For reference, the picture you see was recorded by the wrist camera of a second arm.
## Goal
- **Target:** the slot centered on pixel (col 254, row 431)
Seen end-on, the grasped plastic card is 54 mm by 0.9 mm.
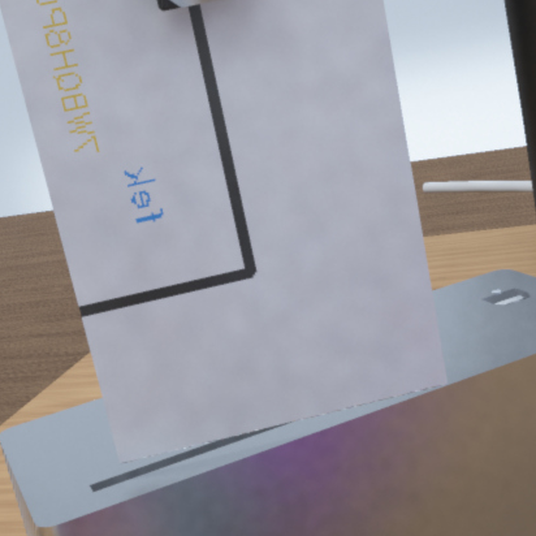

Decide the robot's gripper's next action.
Turn the grasped plastic card 14 degrees anticlockwise, as seen from its upper end. Move the grasped plastic card 5.4 mm to the left and 6.1 mm further from the camera. Then push it straight in.
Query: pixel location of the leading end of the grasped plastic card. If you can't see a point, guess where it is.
(285, 422)
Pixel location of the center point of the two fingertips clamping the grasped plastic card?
(196, 3)
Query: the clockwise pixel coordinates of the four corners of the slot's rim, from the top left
(89, 485), (397, 377), (405, 382), (93, 492)
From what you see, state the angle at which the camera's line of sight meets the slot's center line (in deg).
67
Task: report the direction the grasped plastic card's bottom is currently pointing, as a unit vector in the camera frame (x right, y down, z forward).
[0.19, 0.94, 0.27]
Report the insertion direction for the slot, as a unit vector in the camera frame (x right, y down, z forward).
[0.19, 0.94, 0.27]
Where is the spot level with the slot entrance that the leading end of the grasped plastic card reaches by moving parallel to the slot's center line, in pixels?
(289, 438)
